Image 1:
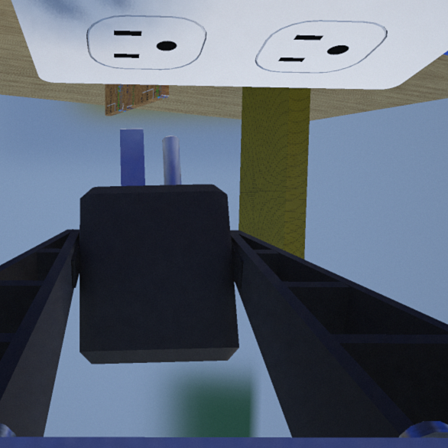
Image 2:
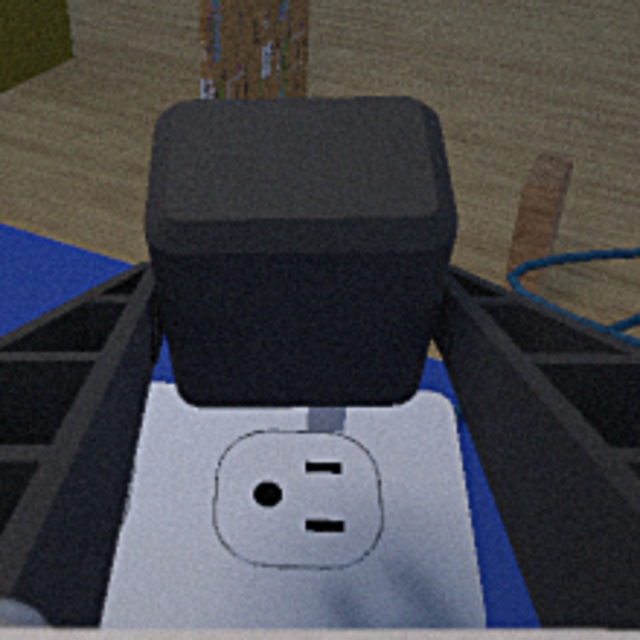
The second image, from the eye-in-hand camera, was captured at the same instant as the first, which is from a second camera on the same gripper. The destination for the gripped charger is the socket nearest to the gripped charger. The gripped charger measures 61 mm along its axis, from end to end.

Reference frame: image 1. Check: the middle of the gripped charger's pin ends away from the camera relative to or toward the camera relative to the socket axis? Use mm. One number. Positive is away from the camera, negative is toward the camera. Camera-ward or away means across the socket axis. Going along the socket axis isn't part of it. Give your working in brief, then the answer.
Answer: Image 1: tip at (149, 138), socket at (145, 45)
Image 2: tip at (294, 397), socket at (298, 495)
Let g be the gap along the axis, d the offset away from image 1's camera, and s the offset to the right in image 1
s ≈ 1.2 mm
In image 1 it looks 24.6 mm out along the axis: 0.89 g + 0.46 d = 24.6
In image 2 it looks 16.8 mm out along the axis: 0.51 g + 0.85 d - 0.11 s = 16.8
Solving: g = 25.1 mm, d = 4.8 mm
Answer: +4.8

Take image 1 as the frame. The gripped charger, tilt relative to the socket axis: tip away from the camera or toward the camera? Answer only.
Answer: away

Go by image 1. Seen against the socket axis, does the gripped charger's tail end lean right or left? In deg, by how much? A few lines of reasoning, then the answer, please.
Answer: Tip at (149, 138)
50 mm back along its center line: (156, 318)
If it were straight, that would be at (149, 319)
The difference has a component of 6.5 px right
At about 3.81 px/mm, that's 6.5 / 3.81 = 1.7 mm
Its tail end leans asin(1.7 / 50) = 2° that way, so its tip points left
Answer: right, 2 degrees

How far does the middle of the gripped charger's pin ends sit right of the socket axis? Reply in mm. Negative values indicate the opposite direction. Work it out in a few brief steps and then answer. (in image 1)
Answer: Tip at (149, 138), socket at (145, 45)
Gap along the axis ≈ 25.3 mm
Pushed straight in, it lands at (149, 53)
Its miss has a component of 4.3 px right
Scale that way ≈ 3.53 px/mm
Offset = 4.3 / 3.53 = 1.2 mm
Answer: +1.2

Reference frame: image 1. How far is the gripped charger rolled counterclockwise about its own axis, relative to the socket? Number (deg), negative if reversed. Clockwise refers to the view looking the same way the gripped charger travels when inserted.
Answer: +2
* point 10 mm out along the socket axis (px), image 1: (145, 79)
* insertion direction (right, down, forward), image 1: [0.00, -0.99, 0.12]
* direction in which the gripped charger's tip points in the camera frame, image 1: [-0.03, -0.97, 0.25]
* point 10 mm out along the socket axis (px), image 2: (300, 466)
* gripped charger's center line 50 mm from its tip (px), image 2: (298, 211)
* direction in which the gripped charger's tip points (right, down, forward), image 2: [0.02, 0.61, 0.79]
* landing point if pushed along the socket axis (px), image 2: (290, 474)
